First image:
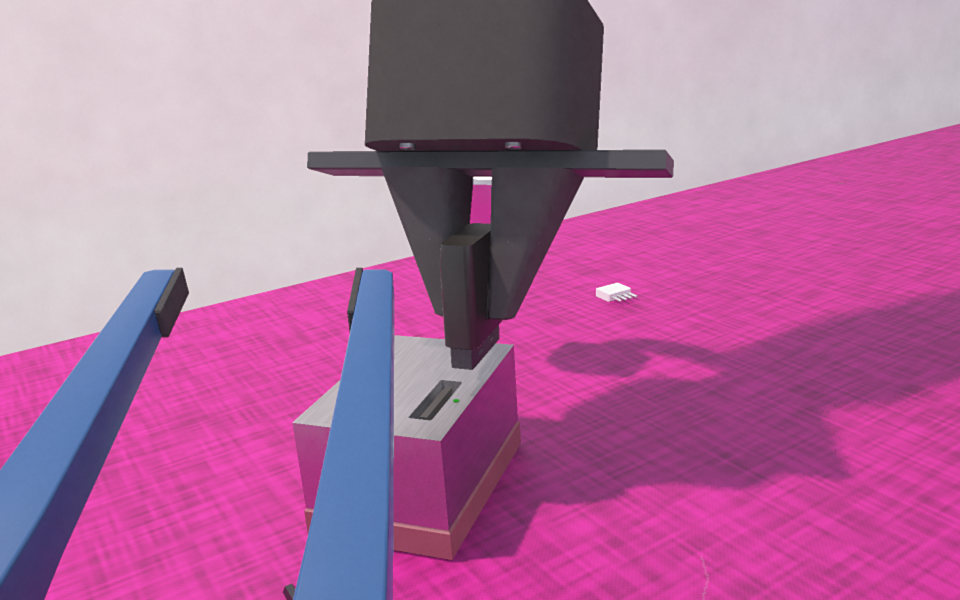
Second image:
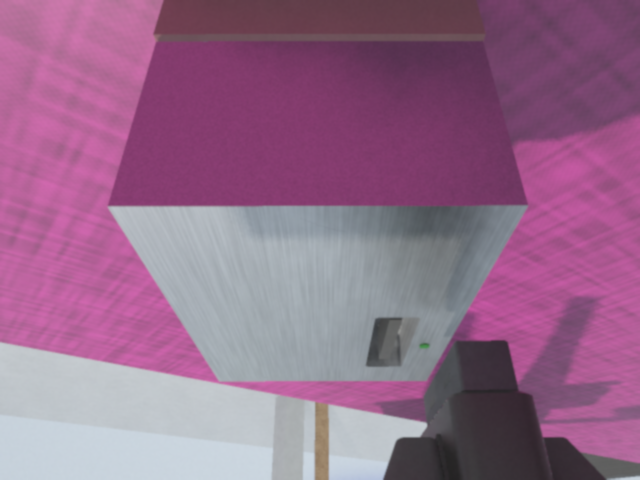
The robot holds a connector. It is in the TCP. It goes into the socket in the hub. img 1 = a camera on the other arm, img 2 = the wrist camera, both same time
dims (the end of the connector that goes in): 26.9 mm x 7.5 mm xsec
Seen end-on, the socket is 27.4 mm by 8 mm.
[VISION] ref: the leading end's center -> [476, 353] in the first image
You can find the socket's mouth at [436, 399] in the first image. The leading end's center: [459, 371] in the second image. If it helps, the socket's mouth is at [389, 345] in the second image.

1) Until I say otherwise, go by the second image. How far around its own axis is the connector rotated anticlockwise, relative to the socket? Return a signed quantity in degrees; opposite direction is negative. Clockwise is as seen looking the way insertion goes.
0
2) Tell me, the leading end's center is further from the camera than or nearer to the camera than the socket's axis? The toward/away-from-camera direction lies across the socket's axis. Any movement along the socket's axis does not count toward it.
nearer
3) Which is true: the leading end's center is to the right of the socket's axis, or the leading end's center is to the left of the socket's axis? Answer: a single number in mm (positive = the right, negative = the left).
11.6
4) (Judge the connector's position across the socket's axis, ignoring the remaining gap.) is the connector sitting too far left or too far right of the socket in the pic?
too far right
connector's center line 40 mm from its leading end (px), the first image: [470, 235]
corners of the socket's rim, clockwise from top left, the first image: [440, 379], [463, 381], [431, 420], [407, 417]
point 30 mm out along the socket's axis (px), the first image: [428, 311]
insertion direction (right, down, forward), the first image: [0.06, 0.94, 0.34]
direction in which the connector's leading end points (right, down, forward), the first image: [0.05, 0.94, 0.33]
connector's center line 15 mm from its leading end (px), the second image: [476, 474]
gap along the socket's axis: 10.1 mm
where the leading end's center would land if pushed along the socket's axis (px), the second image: [451, 312]
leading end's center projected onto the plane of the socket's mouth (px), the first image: [478, 380]
